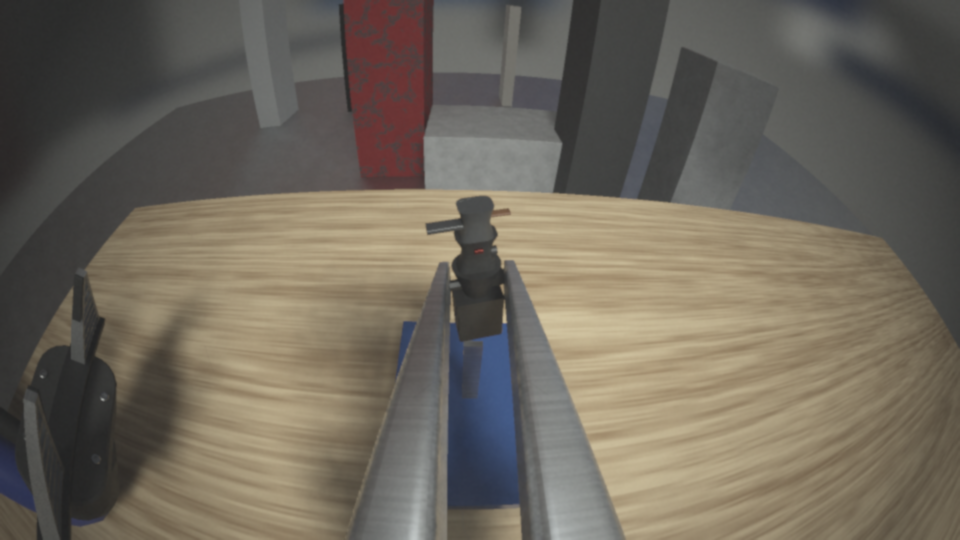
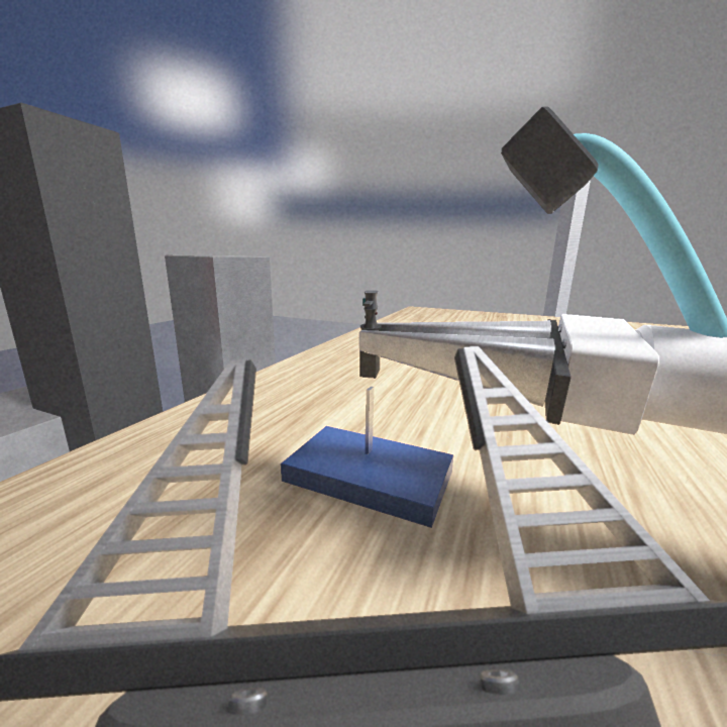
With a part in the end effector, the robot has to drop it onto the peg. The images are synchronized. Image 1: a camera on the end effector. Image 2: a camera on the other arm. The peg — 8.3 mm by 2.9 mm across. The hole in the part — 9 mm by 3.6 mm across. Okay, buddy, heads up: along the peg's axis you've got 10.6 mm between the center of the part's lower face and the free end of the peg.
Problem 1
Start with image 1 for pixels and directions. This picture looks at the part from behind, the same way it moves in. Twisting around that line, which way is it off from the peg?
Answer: Counterclockwise.
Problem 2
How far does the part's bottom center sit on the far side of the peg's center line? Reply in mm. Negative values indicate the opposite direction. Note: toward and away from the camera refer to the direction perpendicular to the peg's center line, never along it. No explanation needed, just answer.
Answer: 1
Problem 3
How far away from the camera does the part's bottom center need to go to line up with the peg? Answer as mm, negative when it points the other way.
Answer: -1
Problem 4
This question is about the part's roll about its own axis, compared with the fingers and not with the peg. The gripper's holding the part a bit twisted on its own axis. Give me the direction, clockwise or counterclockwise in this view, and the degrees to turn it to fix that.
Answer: Clockwise, 11°
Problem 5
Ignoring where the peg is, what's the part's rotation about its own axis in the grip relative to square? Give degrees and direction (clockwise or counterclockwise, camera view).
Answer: 11° counterclockwise
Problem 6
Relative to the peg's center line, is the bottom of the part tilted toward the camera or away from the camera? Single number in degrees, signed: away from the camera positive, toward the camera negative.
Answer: 1
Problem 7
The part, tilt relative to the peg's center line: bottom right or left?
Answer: Right
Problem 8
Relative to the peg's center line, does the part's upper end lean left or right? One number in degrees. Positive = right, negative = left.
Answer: -4
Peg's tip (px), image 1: (473, 343)
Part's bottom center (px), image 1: (478, 326)
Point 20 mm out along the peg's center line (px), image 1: (475, 314)
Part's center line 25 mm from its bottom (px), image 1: (477, 284)
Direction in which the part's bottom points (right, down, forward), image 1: [0.01, 0.71, 0.71]
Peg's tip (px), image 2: (370, 388)
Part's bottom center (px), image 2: (370, 373)
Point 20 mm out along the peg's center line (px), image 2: (370, 361)
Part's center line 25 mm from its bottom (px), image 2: (370, 340)
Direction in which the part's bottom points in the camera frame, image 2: [-0.01, 0.94, 0.35]
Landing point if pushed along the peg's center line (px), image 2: (369, 387)
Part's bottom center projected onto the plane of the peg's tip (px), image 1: (476, 341)
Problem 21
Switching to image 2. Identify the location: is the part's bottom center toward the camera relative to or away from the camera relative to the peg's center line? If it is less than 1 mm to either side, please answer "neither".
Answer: Away
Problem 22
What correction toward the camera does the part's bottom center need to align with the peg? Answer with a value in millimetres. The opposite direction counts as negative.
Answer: 2
